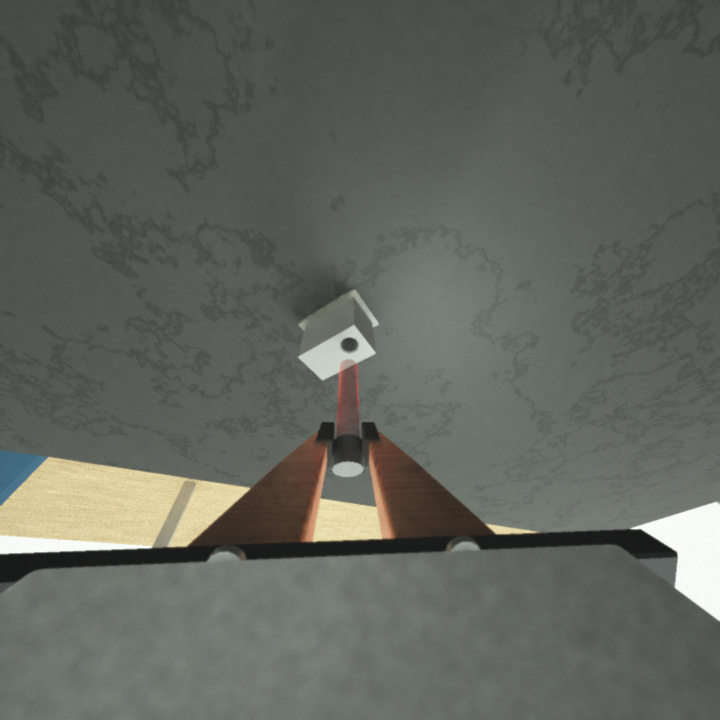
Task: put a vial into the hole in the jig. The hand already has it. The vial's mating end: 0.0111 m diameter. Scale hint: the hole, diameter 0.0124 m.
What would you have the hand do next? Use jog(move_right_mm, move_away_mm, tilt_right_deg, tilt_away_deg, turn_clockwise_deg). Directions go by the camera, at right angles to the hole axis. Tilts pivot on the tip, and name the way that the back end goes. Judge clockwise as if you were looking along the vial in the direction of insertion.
jog(0.5, 0.1, 0, 0, 0)
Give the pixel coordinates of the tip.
(348, 365)
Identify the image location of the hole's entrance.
(349, 345)
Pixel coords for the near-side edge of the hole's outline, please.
(349, 338)
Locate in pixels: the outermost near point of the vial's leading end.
(348, 359)
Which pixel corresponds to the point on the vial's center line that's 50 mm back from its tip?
(348, 431)
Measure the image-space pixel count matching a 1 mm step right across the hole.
1.4
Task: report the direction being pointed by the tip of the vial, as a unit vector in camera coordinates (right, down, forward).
[-0.05, -0.65, 0.76]
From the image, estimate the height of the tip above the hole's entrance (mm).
22 mm
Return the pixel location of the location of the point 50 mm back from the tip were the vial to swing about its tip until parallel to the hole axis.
(348, 431)
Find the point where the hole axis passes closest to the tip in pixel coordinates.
(349, 365)
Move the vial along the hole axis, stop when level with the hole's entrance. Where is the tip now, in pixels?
(348, 345)
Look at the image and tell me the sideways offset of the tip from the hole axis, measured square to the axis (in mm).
1 mm
